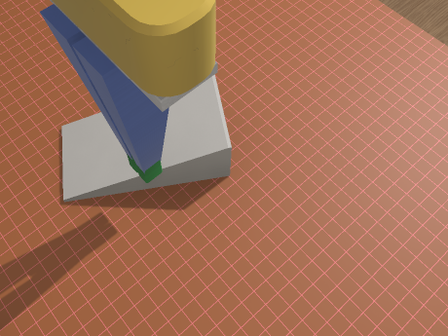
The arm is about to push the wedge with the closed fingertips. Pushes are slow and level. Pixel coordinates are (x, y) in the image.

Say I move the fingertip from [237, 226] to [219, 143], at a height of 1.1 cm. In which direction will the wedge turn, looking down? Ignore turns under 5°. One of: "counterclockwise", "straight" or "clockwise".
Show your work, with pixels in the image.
In the image, it goes mostly up.
The center of mass is at [164, 138].
The push's line passes right of the center of mass.
Pushing up, right of the center of mass, turns it counterclockwise.
Answer: counterclockwise
